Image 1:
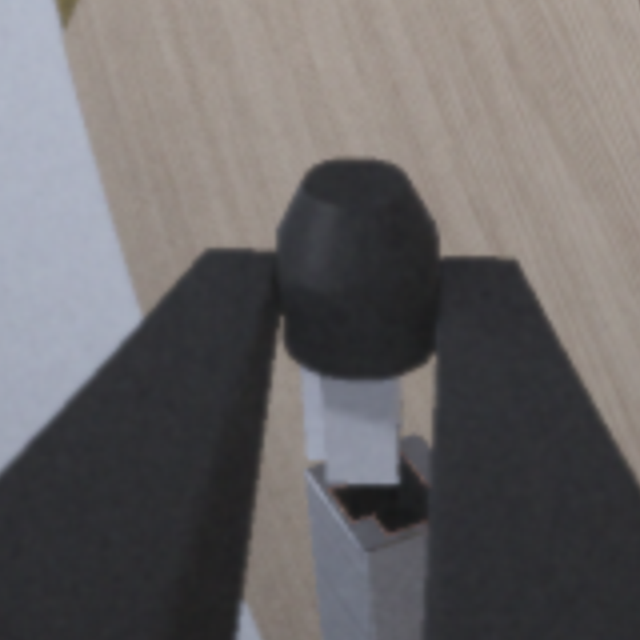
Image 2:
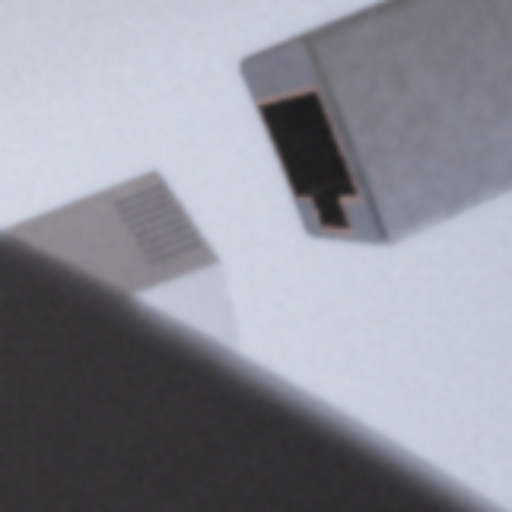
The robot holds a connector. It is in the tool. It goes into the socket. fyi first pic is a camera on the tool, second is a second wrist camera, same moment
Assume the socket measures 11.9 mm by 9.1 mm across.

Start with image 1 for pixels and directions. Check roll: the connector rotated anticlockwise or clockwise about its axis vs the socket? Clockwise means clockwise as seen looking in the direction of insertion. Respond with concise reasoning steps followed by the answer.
Across its leading end, its midline runs from (321, 446) to (411, 449)
Matched to the socket, that would run from (324, 460) to (406, 436)
So it's rolled about 30° clockwise
Answer: Clockwise
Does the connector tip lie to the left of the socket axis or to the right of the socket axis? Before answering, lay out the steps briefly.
Leading end at (366, 448), socket at (391, 489)
Gap along the axis ≈ 10.1 mm
Pushed straight in, it lands at (369, 508)
Its miss has a component of 22.8 px to the left
Scale that way ≈ 9.85 px/mm
Offset = 22.8 / 9.85 = 2.3 mm
Answer: Left
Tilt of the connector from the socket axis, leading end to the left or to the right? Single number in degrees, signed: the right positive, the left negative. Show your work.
Leading end at (366, 448)
30 mm back along its center line: (356, 220)
If it were straight, that would be at (354, 233)
The difference has a component of 2.3 px to the right
At about 11.29 px/mm, that's 2.3 / 11.29 = 0.2 mm
Its back end leans asin(0.2 / 30) = 0° that way
Answer: 0
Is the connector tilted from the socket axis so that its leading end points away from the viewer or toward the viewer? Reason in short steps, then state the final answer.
If it were straight, the connector would be seen about 43° from end-on
It's seen about 47° from end-on
Its back end leans 47 - 43 = 4° away from the viewer, so its leading end points toward the viewer
Answer: Toward
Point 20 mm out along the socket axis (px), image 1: (385, 365)
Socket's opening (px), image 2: (305, 147)
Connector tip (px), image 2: (199, 252)
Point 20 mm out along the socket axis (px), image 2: (38, 263)
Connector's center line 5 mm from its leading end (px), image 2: (128, 280)
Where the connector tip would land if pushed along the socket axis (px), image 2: (333, 194)
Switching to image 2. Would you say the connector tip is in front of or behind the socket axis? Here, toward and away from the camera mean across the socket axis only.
In front
